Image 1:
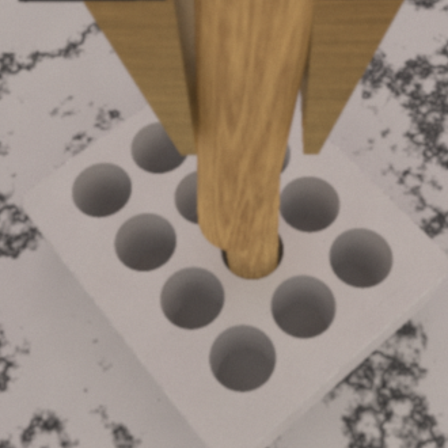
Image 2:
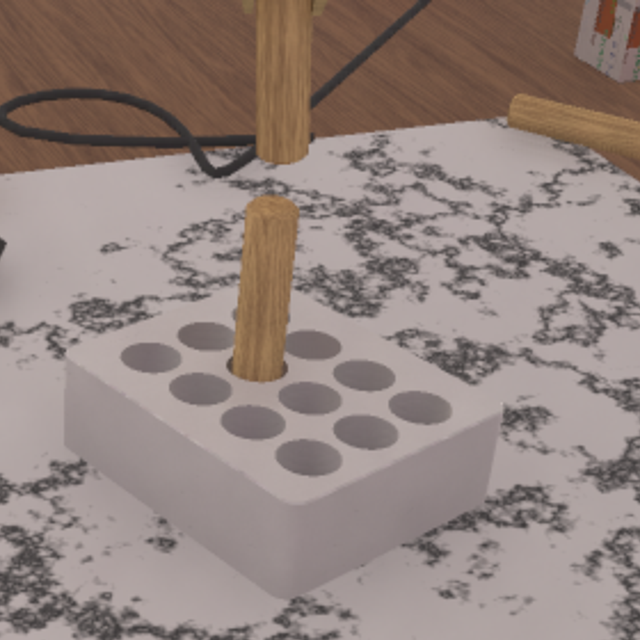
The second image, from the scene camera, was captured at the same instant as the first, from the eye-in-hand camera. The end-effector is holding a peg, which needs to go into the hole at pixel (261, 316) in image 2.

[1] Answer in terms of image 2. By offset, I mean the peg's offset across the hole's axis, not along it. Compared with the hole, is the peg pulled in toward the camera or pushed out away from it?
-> Pulled in

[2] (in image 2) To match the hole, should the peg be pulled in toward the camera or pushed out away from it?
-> Pushed out

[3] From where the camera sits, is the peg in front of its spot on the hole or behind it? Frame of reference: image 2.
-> in front

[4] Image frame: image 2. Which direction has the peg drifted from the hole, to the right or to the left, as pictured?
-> It has drifted to the right.

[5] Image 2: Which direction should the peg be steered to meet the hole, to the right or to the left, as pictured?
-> It should be steered to the left.

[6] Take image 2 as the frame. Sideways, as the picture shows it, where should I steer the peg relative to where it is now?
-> Further left

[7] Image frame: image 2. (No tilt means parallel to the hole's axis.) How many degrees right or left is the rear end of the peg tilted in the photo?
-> 4.7° left.

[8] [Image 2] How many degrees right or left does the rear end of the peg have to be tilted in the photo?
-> 4.7° right.

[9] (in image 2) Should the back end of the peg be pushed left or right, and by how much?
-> Right, 4.7°
